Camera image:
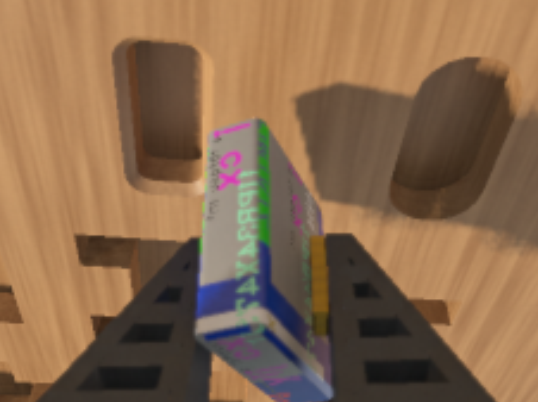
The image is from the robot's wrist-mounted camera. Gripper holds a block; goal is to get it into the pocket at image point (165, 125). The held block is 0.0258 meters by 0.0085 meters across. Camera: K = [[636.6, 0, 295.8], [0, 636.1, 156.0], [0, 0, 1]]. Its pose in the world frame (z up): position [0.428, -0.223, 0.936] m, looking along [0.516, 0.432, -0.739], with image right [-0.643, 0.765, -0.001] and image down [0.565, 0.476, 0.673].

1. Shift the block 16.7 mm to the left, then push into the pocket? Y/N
No. Swing the block's back end 4 degrees to the left and 8 degrees nearer to the camera, pivoting on its leading end. Turn it 27 degrees clockwise, as seen from its back end. Then make that move, and guide it straight in.

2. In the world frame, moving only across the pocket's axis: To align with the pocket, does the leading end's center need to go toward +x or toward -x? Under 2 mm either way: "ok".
+x

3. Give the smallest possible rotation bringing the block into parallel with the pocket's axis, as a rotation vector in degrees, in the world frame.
[7, -5, 0]

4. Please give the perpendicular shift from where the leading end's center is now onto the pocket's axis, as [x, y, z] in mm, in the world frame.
[8.3, -14.5, 0.0]

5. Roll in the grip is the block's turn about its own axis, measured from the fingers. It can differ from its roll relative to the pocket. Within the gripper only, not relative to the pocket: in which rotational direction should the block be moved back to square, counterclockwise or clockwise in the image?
Clockwise

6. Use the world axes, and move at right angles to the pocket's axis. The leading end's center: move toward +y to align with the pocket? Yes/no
No
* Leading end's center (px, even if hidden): (269, 172)
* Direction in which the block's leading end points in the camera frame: [-0.04, -0.77, 0.63]
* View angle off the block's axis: 52 degrees
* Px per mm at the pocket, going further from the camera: 4.8
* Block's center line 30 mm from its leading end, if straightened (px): (261, 350)
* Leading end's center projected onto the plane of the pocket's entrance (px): (271, 139)
